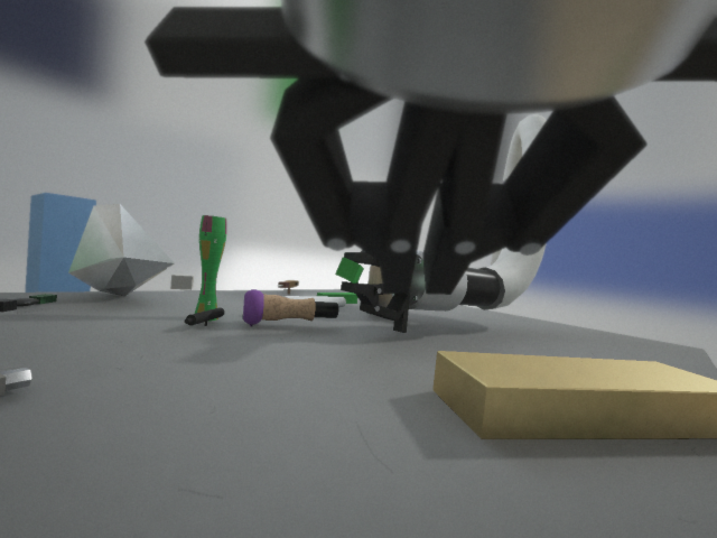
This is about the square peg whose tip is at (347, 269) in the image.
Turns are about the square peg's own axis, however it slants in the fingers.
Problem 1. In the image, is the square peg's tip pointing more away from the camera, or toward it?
toward
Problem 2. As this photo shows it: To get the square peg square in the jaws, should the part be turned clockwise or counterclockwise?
counterclockwise
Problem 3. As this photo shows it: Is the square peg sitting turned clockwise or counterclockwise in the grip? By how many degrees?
clockwise, 18°
